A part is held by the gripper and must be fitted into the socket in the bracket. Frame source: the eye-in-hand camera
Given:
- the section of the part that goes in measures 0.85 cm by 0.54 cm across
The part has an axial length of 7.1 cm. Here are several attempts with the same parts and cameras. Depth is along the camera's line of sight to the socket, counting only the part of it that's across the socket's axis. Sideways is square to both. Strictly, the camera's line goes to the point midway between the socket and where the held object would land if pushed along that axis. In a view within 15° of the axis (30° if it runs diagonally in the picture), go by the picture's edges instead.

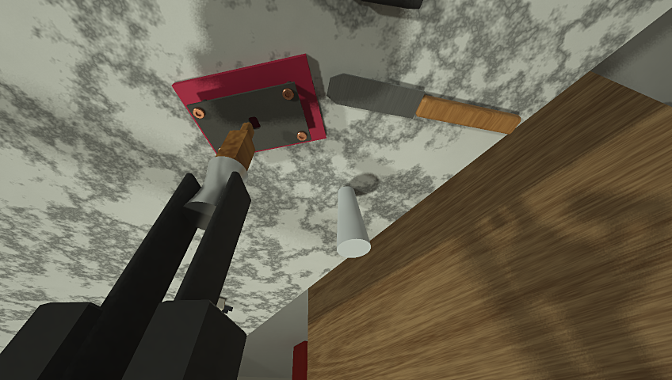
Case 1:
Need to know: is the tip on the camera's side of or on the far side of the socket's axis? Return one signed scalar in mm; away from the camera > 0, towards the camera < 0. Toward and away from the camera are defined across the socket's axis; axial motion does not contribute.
-2.4
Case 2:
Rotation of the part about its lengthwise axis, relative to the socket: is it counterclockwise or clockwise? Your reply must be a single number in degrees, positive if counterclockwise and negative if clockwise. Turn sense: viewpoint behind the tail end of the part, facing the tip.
-7
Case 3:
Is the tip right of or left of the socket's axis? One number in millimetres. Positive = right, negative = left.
-2.1
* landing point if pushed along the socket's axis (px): (252, 119)

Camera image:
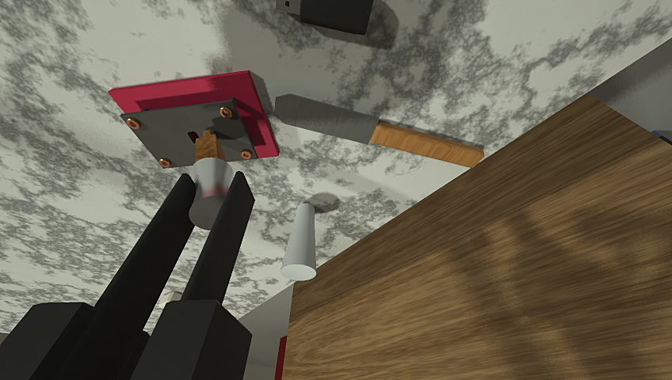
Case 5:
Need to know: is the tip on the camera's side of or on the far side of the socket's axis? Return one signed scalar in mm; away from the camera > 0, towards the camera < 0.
-9.8
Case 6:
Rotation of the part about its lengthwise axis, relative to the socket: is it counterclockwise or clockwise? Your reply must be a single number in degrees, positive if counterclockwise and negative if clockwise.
-3
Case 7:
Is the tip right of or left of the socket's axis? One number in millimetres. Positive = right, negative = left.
6.2
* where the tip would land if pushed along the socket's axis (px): (211, 134)

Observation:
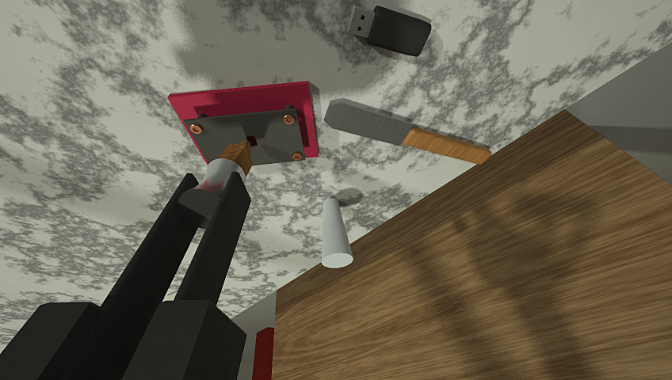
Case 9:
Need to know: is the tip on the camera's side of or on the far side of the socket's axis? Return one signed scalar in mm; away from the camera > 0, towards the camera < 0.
-0.5
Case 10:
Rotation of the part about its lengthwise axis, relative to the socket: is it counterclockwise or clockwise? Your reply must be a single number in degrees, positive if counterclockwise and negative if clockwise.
0
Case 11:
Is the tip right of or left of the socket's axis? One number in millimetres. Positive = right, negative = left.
-2.5
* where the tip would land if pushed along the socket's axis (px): (248, 140)

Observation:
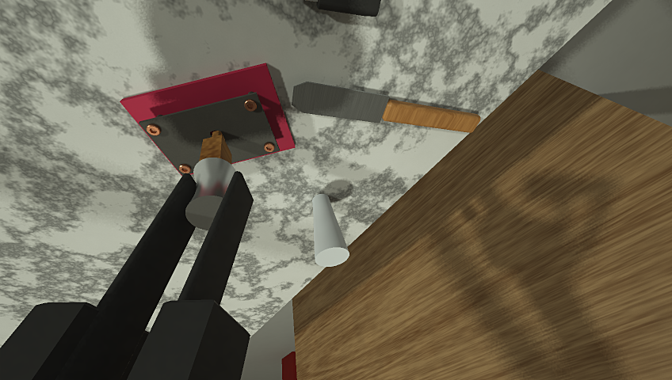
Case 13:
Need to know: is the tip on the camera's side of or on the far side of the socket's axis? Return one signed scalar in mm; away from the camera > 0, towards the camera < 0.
-1.2
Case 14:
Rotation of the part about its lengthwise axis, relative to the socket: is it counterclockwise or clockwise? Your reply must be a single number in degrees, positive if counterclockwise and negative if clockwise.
-4
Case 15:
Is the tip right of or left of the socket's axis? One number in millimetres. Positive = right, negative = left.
0.9
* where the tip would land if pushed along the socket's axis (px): (219, 136)

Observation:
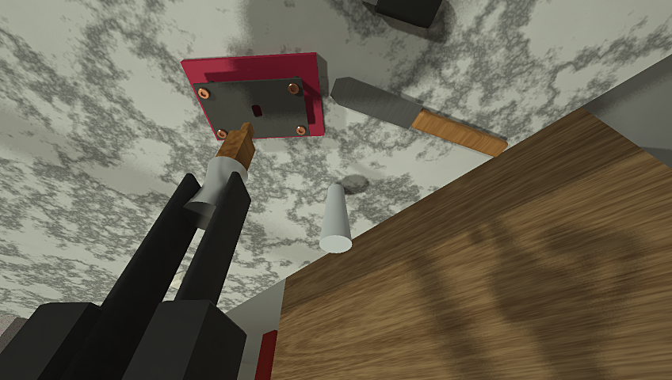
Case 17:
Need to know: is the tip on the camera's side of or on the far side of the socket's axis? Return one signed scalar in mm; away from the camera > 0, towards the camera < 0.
0.0
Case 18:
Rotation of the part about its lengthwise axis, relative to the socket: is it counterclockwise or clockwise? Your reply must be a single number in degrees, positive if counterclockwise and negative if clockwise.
0
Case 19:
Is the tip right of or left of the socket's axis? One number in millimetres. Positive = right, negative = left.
0.0
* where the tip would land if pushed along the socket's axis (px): (257, 111)

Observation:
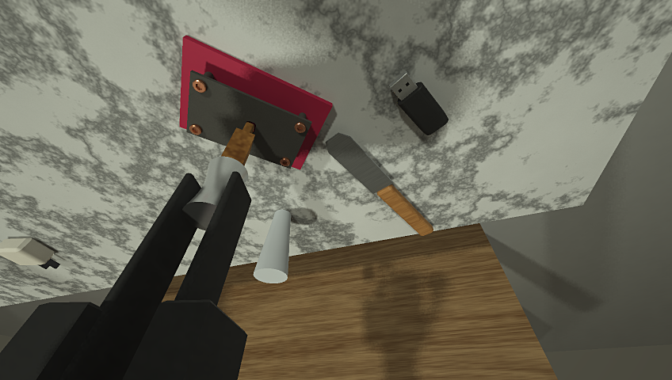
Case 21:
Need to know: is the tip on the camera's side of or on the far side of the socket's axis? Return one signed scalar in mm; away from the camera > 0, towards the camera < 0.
0.0
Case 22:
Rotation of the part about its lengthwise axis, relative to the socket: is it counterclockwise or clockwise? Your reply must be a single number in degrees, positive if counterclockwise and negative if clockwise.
0
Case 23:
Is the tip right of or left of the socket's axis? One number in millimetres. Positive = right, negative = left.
-0.3
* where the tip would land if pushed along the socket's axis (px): (249, 127)

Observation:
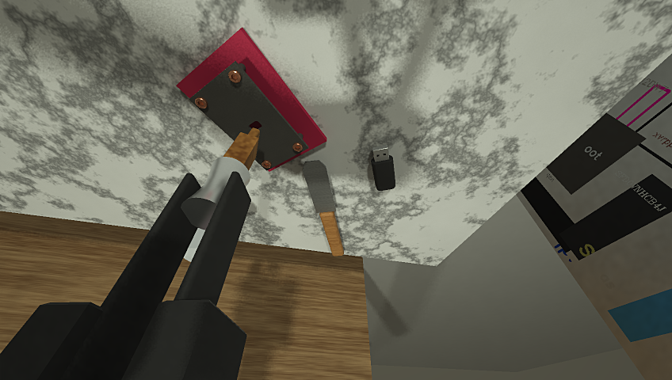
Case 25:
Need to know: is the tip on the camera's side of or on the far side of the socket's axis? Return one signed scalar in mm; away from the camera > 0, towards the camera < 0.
-4.1
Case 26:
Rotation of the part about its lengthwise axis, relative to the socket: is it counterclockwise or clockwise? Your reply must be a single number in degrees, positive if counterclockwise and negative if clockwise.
39
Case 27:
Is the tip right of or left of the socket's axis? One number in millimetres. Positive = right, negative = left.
1.9
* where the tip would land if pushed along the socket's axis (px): (259, 123)

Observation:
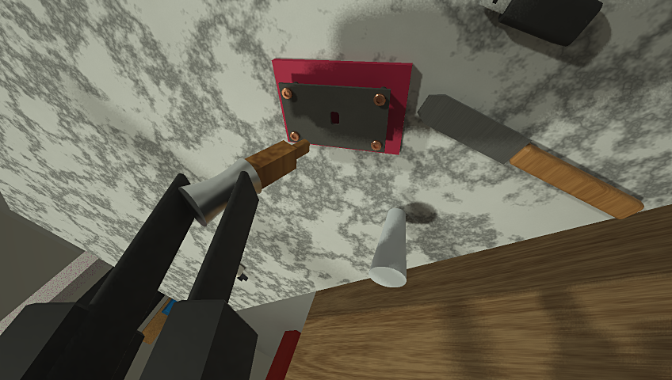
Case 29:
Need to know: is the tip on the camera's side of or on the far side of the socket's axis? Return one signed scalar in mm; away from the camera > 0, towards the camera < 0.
12.3
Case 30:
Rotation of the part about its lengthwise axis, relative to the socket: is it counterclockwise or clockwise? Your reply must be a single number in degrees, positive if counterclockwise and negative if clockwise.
-10
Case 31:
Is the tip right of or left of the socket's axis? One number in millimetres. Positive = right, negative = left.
-5.1
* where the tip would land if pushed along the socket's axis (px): (319, 127)
